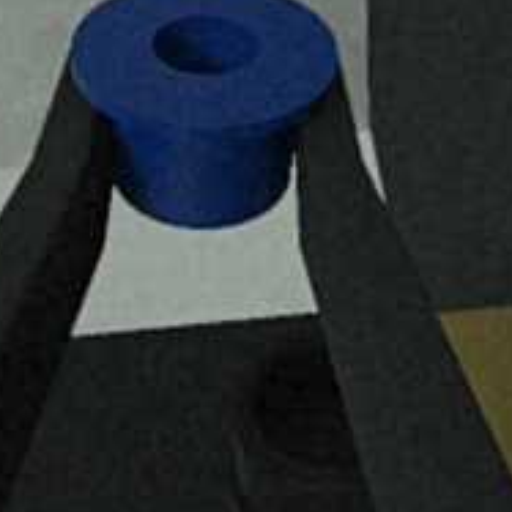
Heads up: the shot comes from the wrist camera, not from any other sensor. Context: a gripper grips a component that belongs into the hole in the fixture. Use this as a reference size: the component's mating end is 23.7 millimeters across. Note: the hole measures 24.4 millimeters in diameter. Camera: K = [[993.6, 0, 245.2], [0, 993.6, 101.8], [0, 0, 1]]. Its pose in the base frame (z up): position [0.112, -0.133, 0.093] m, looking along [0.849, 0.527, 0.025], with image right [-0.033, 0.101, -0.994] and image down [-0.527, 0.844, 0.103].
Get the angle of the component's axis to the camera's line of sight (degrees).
49°
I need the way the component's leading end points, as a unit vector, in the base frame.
[0.09, 0.98, 0.15]
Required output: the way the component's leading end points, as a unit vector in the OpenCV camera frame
[-0.05, 0.80, 0.60]
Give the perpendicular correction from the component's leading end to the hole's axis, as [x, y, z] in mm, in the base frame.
[-3.2, 0.0, -14.8]
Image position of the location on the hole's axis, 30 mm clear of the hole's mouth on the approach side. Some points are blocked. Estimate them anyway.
[322, 244]
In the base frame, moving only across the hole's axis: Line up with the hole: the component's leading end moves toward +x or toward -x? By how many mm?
-x, 3.2 mm
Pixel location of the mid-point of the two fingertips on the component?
[206, 80]
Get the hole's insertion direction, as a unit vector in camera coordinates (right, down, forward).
[0.10, 0.84, 0.53]
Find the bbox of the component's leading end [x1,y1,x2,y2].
[111, 112, 291, 229]
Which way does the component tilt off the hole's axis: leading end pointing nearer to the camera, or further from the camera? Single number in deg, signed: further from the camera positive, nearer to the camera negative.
+5
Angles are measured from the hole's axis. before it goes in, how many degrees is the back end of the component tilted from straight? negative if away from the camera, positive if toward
+5°
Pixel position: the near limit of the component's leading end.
[203, 230]
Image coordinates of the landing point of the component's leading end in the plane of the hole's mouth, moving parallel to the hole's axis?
[236, 390]
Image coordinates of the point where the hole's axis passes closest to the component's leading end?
[316, 169]
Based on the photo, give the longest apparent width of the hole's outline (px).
161 px
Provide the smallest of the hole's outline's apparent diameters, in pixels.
126 px
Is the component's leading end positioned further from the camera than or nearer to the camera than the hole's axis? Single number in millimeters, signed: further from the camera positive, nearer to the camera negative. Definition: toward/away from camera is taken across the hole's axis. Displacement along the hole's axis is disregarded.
+3.6
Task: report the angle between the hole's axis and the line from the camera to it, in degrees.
41°
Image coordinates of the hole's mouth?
[334, 397]
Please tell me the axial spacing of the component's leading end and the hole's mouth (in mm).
42.6 mm
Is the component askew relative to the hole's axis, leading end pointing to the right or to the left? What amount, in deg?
Left, 8°
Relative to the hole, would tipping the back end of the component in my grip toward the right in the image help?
No
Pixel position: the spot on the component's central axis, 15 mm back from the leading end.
[204, 73]
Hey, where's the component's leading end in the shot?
[201, 166]
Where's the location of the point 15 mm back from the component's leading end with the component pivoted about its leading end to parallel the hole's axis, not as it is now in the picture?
[186, 68]
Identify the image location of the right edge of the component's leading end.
[291, 166]
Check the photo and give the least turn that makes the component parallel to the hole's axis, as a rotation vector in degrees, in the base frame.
[-9, 0, 5]
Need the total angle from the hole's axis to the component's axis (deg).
10°
